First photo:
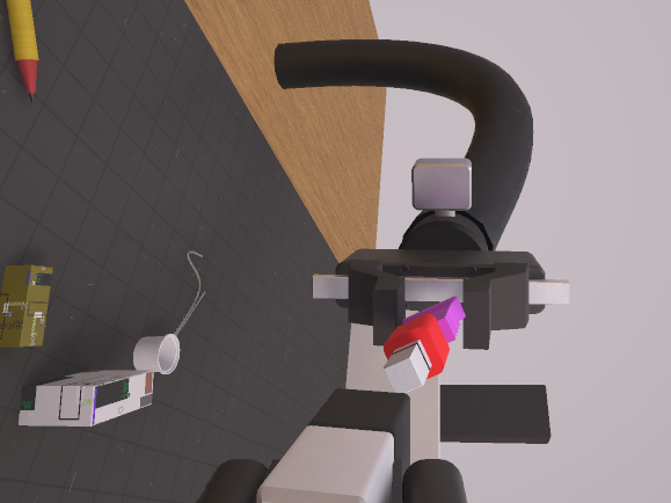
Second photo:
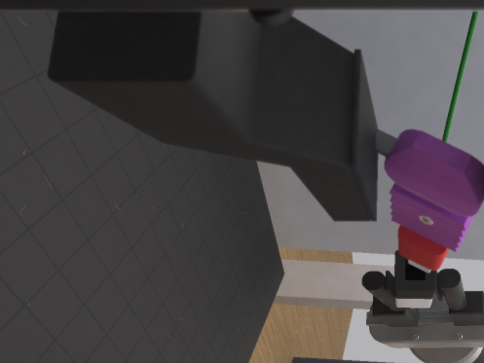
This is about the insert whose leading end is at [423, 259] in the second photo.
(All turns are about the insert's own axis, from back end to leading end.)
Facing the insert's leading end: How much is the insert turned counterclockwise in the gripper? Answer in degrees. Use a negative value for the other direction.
26.2
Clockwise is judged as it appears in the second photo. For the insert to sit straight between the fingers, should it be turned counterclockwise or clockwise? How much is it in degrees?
26.2° counterclockwise
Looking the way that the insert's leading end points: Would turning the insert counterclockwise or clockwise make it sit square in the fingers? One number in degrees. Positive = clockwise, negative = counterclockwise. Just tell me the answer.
-26.2
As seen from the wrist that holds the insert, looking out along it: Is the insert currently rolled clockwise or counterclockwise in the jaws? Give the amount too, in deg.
26.2° clockwise
